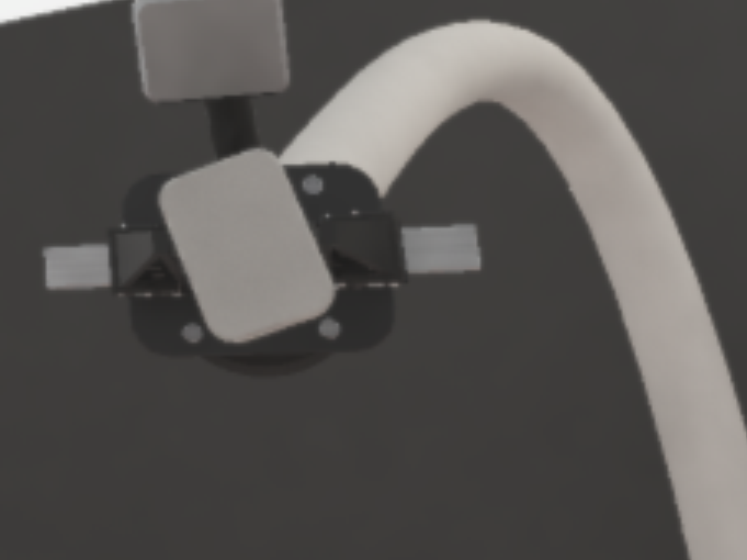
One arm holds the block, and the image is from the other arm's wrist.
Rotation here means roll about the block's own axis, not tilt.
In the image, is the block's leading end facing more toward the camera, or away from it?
toward

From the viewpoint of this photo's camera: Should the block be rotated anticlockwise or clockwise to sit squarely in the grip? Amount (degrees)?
clockwise, 17°
